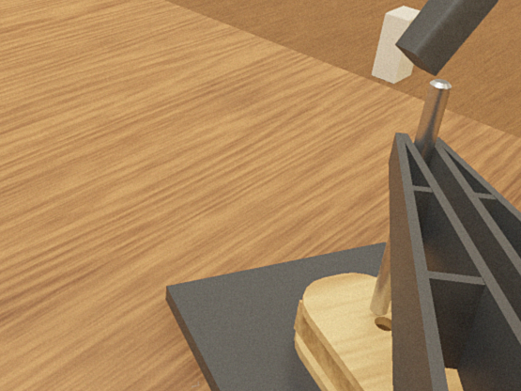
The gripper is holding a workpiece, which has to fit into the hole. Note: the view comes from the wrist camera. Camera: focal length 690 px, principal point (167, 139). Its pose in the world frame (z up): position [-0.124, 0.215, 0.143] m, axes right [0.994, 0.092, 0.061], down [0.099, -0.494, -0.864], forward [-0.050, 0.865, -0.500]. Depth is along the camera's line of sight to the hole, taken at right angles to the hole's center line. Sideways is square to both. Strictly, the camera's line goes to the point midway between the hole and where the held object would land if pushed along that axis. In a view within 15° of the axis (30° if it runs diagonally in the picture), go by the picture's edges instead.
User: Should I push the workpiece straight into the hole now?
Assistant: No. Swing the workpiece's top 4 degrees toward the camera, pivoting on its bottom. Move the workpiece 2.3 mm right. Then push it straight in.

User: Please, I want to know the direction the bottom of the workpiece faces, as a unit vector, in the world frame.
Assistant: [-0.02, -0.07, -1.00]

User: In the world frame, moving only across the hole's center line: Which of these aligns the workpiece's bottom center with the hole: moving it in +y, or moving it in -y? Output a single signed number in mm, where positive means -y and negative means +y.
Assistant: 1.1

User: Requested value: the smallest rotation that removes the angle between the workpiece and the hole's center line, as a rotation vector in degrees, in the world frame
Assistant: [4, -1, 0]

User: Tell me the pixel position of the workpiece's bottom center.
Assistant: (377, 311)

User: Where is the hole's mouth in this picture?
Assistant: (384, 323)

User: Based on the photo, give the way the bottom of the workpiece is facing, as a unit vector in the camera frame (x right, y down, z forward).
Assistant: [-0.08, 0.90, 0.44]

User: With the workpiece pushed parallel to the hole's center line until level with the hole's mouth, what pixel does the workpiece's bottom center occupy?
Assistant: (375, 319)

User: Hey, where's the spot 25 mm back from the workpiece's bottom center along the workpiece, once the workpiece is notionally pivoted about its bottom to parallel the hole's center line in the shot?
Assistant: (400, 231)
